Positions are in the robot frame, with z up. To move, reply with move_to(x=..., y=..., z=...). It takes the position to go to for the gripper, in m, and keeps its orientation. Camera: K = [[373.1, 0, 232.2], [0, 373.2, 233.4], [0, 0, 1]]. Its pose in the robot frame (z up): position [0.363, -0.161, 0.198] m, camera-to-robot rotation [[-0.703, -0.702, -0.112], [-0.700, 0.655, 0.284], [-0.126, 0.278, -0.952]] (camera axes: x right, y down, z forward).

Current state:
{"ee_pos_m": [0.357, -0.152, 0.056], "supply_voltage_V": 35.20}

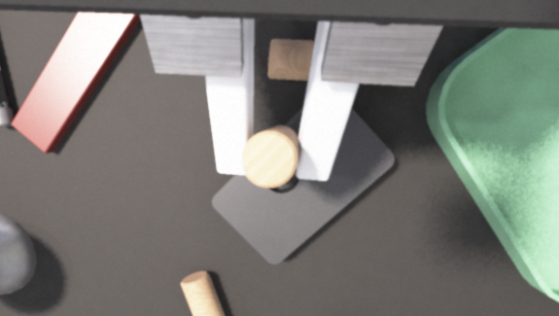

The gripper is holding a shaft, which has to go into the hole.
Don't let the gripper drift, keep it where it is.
move_to(x=0.357, y=-0.152, z=0.056)
